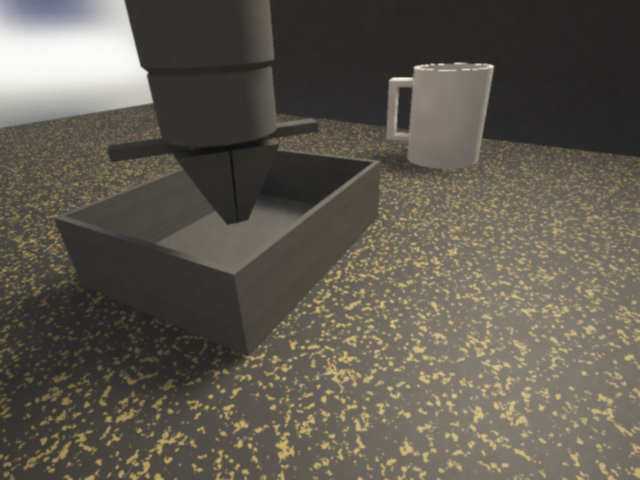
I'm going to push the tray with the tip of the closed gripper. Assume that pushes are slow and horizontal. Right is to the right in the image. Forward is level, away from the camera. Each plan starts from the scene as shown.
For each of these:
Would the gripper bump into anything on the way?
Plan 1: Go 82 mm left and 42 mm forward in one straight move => Yes.
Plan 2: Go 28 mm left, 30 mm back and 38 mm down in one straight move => Yes.
